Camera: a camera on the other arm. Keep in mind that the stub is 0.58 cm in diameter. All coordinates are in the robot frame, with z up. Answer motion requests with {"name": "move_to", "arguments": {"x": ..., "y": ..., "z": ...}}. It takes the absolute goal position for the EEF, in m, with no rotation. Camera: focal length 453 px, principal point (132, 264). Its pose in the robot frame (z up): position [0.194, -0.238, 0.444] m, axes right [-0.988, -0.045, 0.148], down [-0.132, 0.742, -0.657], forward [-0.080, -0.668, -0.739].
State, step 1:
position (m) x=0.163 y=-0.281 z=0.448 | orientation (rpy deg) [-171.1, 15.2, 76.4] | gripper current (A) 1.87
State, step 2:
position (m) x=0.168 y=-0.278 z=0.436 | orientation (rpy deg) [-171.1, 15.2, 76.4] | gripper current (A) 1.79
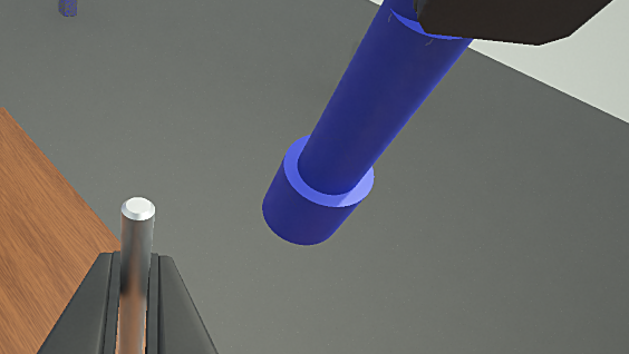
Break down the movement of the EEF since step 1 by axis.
x=0.005 y=0.003 z=-0.012
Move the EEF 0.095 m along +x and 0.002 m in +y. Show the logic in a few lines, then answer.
Now at x=0.168 y=-0.278 z=0.436
Move by x=0.095 y=0.002 z=0.000
x: 0.168 + 0.095 = 0.263
y: -0.278 + 0.002 = -0.276
z: 0.436 + 0.000 = 0.436
Answer: {"name": "move_to", "arguments": {"x": 0.263, "y": -0.276, "z": 0.436}}
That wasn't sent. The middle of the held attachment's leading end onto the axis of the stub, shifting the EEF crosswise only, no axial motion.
{"name": "move_to", "arguments": {"x": 0.192, "y": -0.285, "z": 0.433}}
